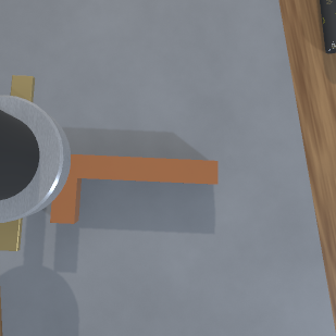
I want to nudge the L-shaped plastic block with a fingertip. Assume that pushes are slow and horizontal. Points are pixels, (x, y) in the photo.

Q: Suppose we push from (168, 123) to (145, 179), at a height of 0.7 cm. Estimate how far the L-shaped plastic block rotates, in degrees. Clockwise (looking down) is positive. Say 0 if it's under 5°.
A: 23
